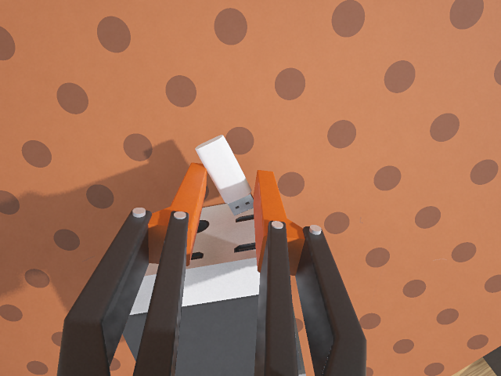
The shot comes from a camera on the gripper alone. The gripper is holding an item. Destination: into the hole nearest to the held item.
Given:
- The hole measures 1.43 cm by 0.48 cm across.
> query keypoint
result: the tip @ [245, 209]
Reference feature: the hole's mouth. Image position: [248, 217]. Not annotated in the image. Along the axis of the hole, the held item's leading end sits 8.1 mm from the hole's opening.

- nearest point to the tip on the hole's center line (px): [245, 205]
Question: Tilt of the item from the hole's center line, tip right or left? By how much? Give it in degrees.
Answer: 14 degrees right
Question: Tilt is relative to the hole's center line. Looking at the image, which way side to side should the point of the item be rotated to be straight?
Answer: Left
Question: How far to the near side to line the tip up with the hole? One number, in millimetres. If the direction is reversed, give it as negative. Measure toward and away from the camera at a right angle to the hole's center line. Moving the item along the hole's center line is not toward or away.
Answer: -4
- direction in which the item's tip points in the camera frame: [0.42, 0.82, 0.39]
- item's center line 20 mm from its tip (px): [229, 180]
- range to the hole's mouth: 19.0 cm
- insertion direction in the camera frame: [0.19, 0.90, 0.40]
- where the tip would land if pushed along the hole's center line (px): [248, 221]
